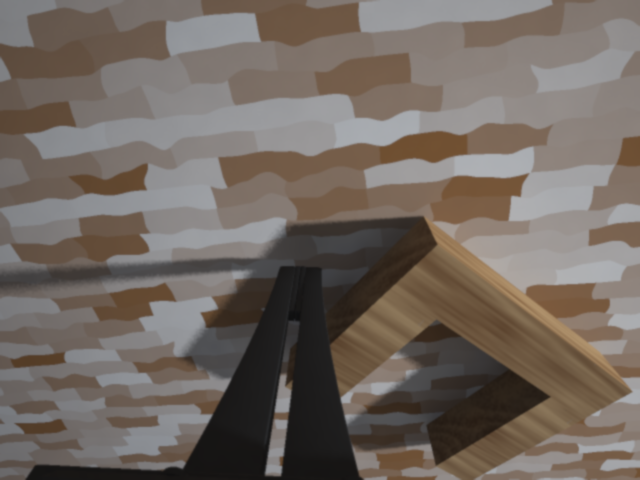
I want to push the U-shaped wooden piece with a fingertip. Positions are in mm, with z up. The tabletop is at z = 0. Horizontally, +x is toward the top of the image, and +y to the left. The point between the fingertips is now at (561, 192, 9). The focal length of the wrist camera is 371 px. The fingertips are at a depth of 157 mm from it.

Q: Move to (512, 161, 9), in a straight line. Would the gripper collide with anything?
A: Yes.

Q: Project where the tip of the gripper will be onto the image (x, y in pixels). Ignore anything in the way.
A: (366, 355)

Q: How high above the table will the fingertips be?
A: 9 mm
